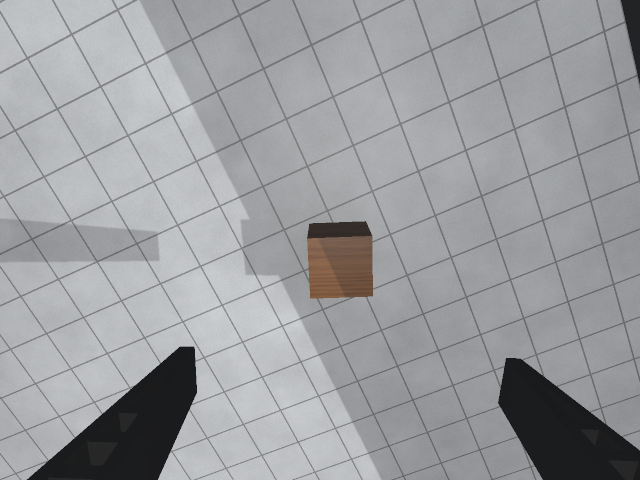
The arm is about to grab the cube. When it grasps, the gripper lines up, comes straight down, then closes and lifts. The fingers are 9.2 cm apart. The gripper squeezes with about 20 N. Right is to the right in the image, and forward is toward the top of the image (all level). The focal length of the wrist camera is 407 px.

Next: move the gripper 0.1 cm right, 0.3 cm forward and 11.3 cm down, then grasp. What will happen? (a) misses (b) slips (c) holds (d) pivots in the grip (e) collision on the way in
c

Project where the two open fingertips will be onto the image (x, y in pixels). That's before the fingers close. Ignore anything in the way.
(258, 250) and (420, 256)

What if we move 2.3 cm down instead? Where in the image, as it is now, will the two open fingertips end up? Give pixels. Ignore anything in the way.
(215, 332) and (474, 341)

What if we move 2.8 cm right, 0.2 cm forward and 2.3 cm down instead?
(294, 327) and (555, 336)

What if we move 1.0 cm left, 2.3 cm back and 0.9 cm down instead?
(180, 414) and (453, 424)

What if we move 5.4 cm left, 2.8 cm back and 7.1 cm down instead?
(134, 335) and (323, 341)

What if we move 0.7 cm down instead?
(202, 357) and (492, 367)

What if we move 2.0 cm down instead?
(213, 336) and (477, 345)

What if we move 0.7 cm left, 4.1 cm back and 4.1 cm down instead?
(217, 399) and (433, 407)
